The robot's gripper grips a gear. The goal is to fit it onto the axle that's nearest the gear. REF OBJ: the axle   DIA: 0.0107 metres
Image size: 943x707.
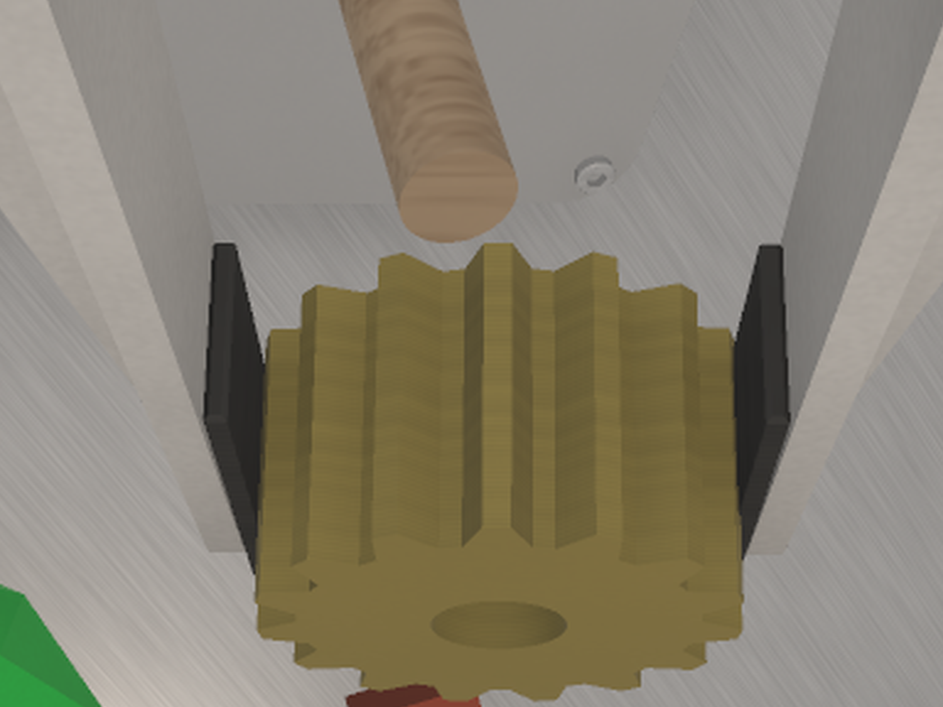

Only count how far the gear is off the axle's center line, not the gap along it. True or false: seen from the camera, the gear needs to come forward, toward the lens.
True
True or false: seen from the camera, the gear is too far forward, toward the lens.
False
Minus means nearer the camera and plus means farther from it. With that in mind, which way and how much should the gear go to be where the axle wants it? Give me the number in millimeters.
-4 mm
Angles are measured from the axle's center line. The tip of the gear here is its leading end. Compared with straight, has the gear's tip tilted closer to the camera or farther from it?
Closer to the camera.
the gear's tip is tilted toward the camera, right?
yes
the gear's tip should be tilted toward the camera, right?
no
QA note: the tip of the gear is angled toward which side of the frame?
Right
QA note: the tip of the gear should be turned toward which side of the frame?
Left
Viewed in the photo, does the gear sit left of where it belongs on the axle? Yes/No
Yes
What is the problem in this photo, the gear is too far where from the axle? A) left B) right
A
